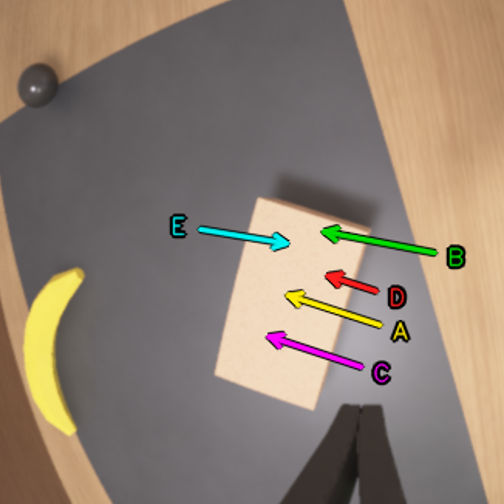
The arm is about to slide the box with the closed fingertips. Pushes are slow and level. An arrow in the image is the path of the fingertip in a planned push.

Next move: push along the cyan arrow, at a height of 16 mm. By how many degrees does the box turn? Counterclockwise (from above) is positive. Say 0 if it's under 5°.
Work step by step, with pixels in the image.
The push goes from (200, 229) to (286, 243).
In the image, it goes mostly right.
The center of mass is at (292, 302).
The push's line passes above the center of mass.
Pushing right, above the center of mass, turns it clockwise.
Answer: -21
